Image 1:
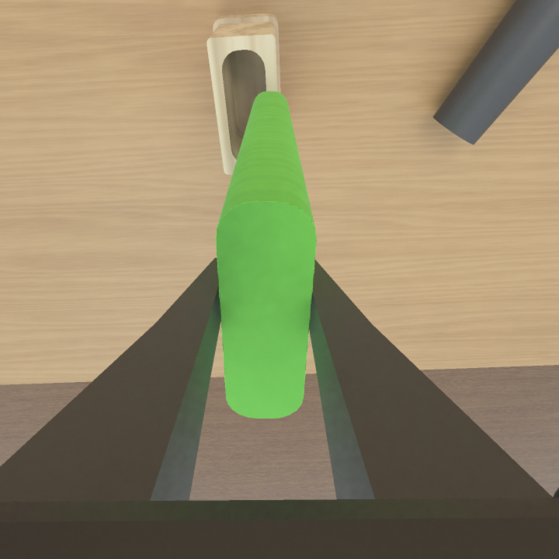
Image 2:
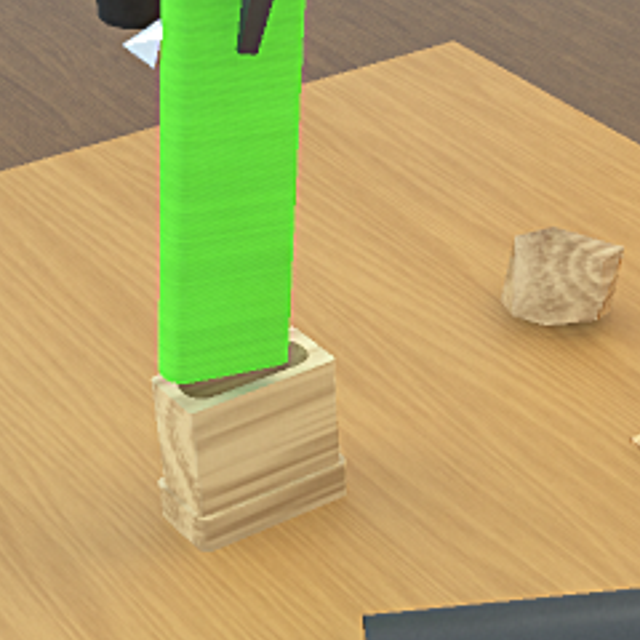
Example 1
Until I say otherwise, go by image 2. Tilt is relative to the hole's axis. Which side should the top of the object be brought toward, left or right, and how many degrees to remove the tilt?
Left, 6°
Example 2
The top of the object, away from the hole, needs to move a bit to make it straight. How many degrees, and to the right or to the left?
6° to the left
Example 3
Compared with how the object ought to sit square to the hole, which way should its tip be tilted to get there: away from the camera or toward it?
Away from the camera
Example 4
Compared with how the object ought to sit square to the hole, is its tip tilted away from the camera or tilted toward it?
Toward it
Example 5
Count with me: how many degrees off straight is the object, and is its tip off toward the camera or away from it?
4 degrees, toward the camera.
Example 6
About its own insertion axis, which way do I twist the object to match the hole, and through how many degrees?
Counterclockwise, through 4 degrees.
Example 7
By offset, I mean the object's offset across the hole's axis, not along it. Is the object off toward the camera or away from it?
toward
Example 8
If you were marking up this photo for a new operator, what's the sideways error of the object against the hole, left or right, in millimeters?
Left, 6 mm
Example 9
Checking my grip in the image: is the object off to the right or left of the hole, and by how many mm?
Left, 6 mm
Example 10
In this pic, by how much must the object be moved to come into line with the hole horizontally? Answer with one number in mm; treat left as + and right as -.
-6 mm
